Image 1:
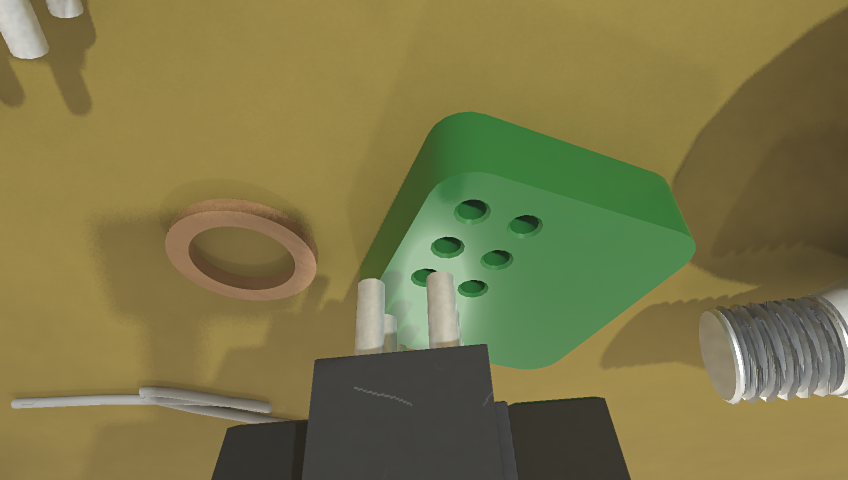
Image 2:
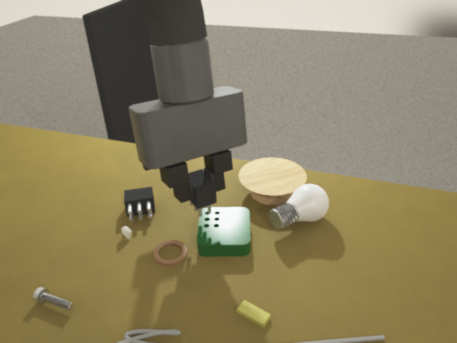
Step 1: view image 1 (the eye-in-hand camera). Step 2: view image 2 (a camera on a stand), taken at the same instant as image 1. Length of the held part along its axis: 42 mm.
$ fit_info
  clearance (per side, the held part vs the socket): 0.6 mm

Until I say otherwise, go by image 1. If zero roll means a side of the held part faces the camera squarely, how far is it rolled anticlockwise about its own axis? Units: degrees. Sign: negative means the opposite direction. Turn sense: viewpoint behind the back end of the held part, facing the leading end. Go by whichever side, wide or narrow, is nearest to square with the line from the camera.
7.5
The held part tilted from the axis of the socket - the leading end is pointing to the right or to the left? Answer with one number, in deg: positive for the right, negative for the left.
-1.7
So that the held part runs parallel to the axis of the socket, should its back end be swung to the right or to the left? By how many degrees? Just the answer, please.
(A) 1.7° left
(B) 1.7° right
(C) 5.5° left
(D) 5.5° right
A
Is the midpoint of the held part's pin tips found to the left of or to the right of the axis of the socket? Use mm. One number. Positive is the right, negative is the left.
-12.1
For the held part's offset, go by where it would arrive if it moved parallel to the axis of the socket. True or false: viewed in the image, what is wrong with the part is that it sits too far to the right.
False
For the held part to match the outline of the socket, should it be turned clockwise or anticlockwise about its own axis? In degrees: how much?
clockwise, 29.6°
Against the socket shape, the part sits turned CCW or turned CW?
CCW
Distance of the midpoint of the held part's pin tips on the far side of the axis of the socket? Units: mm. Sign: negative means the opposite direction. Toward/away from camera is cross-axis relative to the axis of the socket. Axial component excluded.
-4.2
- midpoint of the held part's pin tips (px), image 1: [415, 317]
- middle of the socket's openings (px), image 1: [472, 254]
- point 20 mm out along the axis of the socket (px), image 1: [479, 334]
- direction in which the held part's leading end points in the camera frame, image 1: [-0.03, -0.78, 0.62]
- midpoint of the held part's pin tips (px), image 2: [200, 208]
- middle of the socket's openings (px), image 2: [211, 219]
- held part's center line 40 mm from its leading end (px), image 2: [199, 181]
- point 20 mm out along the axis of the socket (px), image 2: [211, 206]
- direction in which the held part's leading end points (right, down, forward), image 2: [0.00, 0.84, 0.54]
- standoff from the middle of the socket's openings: 18.1 mm
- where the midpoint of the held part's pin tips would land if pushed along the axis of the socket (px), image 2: [201, 220]
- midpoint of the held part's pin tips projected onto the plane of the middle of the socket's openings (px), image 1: [416, 244]
